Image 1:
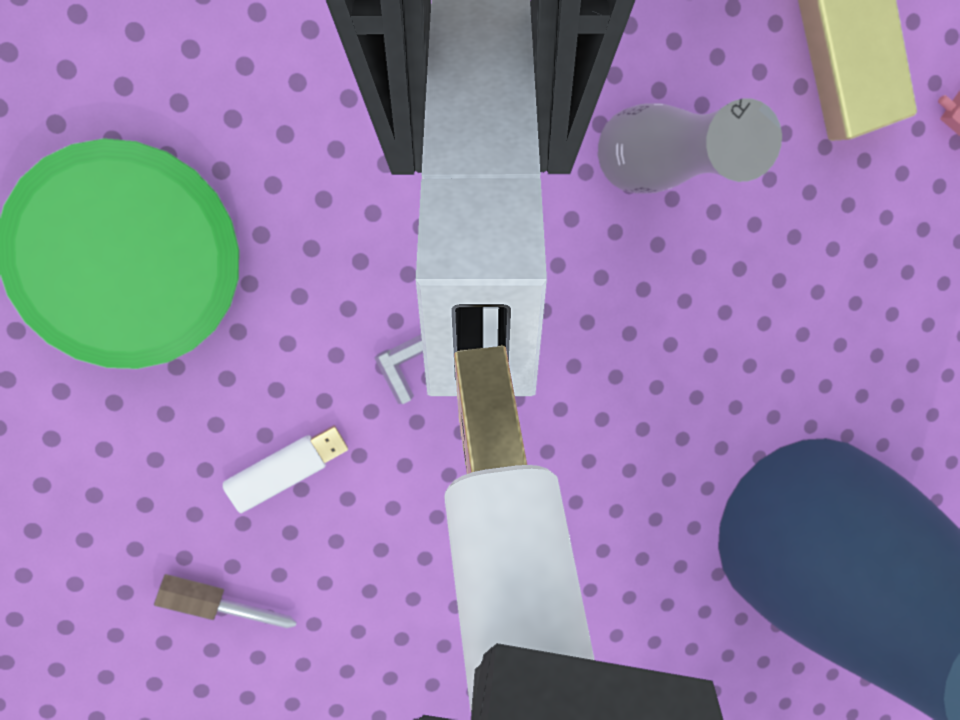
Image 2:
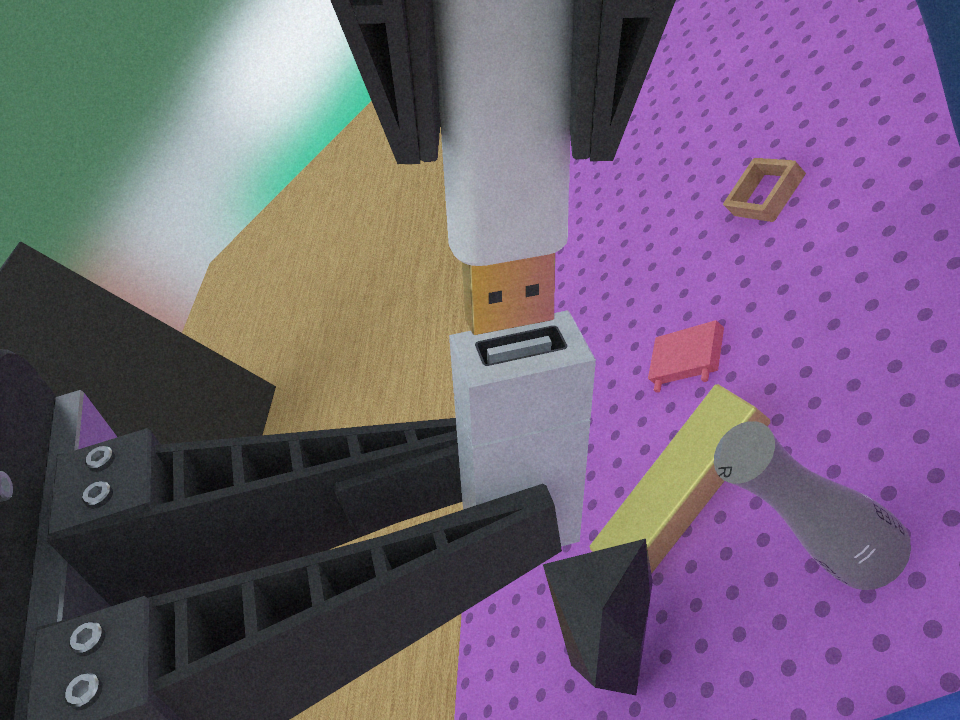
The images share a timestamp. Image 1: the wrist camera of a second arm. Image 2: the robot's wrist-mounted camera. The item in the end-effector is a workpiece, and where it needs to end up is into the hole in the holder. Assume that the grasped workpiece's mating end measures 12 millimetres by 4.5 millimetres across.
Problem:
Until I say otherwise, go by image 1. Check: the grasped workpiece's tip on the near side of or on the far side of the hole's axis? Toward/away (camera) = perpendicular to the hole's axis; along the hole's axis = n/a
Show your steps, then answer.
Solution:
Image 1: tip at (480, 383), hole at (481, 345)
Image 2: tip at (509, 320), hole at (521, 345)
Let g be the gap along the axis, d the offset away from image 1's camera, and s the offset to the right in image 1
s ≈ -0.1 mm
In image 1 it looks 3.4 mm out along the axis: 0.81 g + 0.58 d = 3.4
In image 2 it looks -1.6 mm across the axis (right is positive): 0.95 d - 0.3 s = -1.6
Solving: g = 5.4 mm, d = -1.7 mm
=> Near side
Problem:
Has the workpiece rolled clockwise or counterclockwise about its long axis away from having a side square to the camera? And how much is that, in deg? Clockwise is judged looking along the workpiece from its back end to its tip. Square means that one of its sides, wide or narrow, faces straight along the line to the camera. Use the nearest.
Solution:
Clockwise, 4 degrees
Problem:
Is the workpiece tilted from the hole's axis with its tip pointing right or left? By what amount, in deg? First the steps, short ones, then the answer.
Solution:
Tip at (480, 383)
20 mm back along its center line: (515, 599)
If it were straight, that would be at (480, 598)
The difference has a component of 34.5 px right
At about 12.81 px/mm, that's 34.5 / 12.81 = 2.7 mm
Its back end leans asin(2.7 / 20) = 8° that way, so its tip points left
=> Left, 8 degrees
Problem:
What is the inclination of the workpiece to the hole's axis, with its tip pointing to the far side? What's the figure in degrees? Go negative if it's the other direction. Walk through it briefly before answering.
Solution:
If it were straight, the workpiece would be seen about 57° from end-on
It's seen about 59° from end-on
Its back end leans 59 - 57 = 2° to the far side, so its tip points to the near side
=> -2
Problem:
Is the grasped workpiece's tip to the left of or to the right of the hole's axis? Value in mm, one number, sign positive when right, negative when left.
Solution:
-0.1
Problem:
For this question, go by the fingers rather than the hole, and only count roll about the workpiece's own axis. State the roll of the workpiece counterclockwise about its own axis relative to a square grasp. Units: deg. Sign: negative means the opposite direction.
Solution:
+17
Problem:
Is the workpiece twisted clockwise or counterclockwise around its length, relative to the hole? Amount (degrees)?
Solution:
Counterclockwise, 1 degree
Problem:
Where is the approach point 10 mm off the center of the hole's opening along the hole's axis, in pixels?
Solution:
(481, 436)
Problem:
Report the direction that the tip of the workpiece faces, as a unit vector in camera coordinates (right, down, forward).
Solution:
[-0.14, -0.83, 0.54]
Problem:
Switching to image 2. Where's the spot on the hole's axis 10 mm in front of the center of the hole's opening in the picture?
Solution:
(521, 292)
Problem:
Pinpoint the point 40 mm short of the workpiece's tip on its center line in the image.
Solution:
(503, 26)
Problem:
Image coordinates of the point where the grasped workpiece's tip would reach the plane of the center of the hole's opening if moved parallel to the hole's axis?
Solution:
(509, 348)
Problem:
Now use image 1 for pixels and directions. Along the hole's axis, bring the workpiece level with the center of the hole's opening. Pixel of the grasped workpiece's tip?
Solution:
(480, 335)
